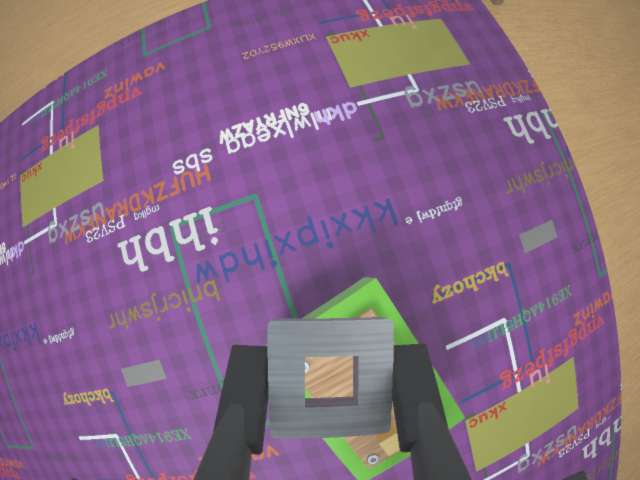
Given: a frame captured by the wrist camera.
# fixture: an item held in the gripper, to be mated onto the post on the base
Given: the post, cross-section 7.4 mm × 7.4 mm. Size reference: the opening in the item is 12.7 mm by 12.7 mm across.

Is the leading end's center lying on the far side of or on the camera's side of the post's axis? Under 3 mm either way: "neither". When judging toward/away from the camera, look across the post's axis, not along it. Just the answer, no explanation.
camera's side
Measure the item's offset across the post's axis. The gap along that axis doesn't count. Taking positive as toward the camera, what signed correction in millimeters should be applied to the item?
-42.8 mm
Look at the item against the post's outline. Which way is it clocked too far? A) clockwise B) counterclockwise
A
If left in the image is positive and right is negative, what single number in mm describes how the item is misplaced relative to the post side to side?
+11.7 mm
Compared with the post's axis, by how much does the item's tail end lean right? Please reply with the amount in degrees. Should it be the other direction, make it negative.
5
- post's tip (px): (392, 444)
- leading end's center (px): (328, 374)
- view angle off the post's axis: 33°
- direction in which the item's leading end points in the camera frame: [-0.08, 0.15, 0.98]
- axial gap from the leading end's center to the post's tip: 24.6 mm
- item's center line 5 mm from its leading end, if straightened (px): (329, 380)
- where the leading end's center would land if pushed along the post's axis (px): (326, 352)
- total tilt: 5°
